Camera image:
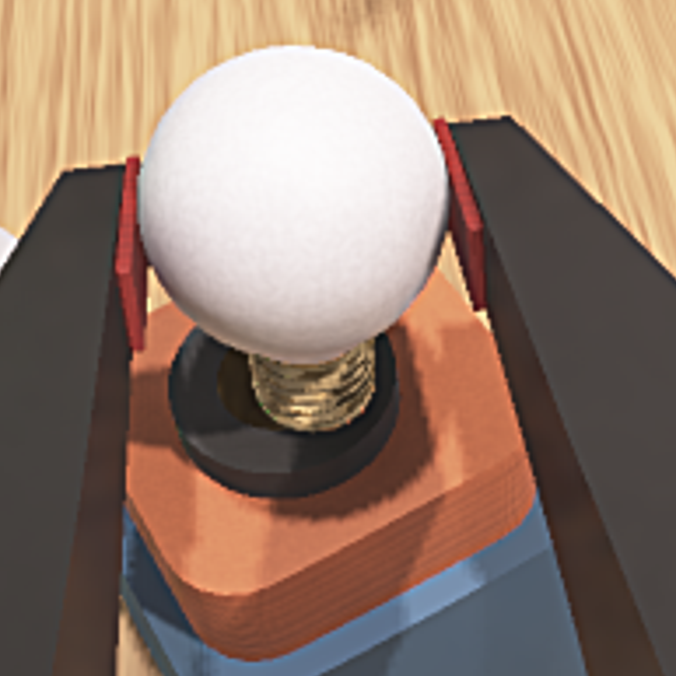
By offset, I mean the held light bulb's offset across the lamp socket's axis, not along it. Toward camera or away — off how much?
3.6 mm toward the camera.
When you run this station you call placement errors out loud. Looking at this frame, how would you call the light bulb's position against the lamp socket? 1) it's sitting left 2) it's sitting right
2
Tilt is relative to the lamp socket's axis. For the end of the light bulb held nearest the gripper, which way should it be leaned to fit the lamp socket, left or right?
left
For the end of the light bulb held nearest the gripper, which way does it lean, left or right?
right
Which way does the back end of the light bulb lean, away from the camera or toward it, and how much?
Toward the camera, 2 degrees.
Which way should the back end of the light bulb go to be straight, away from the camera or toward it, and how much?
Away from the camera, 2 degrees.
